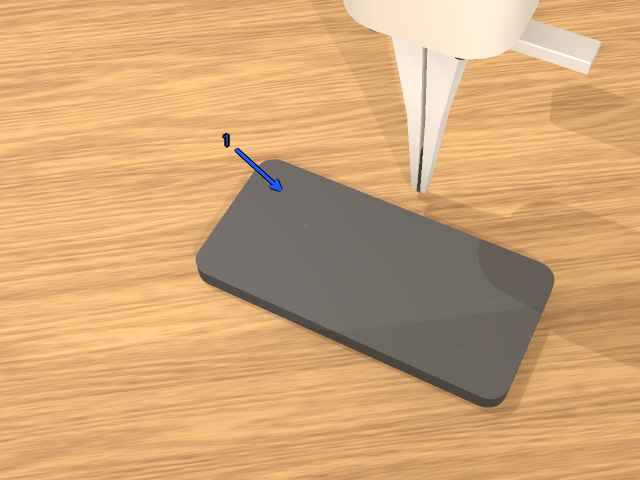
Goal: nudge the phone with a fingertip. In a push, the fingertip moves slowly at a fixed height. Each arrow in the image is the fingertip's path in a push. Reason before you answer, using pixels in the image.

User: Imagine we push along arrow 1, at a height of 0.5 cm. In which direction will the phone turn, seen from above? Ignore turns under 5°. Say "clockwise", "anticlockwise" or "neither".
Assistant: Center of mass: [372, 273]
Path: [236, 150] to [279, 189]
The line of the push goes through the center of mass.
That leaves almost no lever to turn it.
Answer: neither
